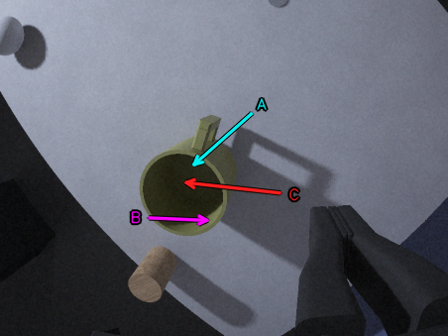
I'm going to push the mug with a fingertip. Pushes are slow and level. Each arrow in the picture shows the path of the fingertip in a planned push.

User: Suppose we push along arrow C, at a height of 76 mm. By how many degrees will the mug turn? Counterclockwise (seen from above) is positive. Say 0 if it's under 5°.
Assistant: 0
